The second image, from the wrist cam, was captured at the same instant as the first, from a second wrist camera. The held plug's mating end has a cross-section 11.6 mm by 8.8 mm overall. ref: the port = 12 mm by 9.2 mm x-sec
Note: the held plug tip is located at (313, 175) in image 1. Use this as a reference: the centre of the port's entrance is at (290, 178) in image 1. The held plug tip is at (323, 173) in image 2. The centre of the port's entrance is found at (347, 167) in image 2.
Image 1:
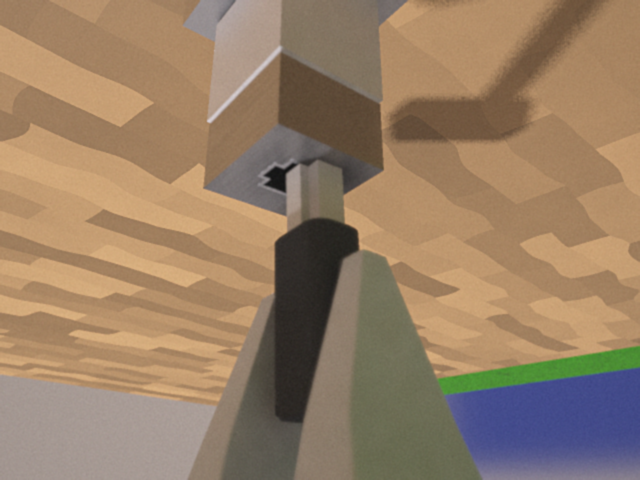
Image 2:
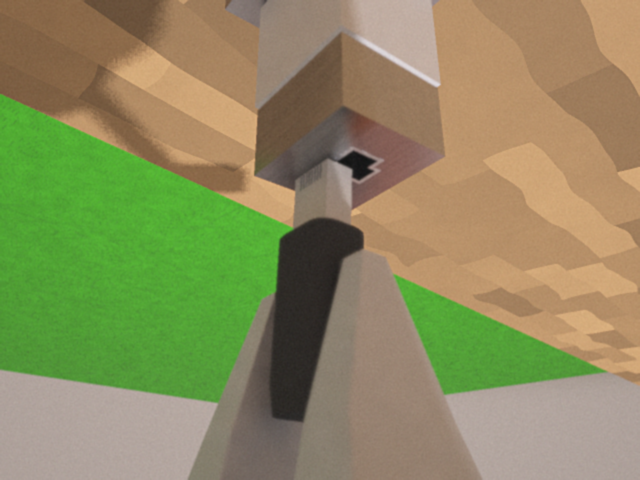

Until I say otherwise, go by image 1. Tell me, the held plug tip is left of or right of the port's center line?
Right
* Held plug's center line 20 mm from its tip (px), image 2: (320, 257)
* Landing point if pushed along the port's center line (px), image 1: (313, 174)
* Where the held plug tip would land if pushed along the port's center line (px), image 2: (323, 172)
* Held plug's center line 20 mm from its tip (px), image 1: (316, 258)
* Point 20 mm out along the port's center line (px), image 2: (349, 251)
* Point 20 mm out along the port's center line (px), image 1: (288, 260)
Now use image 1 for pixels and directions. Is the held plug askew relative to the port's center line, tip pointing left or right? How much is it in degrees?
2 degrees left
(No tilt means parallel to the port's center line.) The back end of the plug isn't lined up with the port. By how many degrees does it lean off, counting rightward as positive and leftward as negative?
+2°
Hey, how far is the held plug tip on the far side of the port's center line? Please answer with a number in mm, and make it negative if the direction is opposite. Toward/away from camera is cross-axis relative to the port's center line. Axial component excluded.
-2
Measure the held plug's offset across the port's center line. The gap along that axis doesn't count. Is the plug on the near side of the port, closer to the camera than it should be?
Yes
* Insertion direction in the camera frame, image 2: [0.00, -0.91, 0.42]
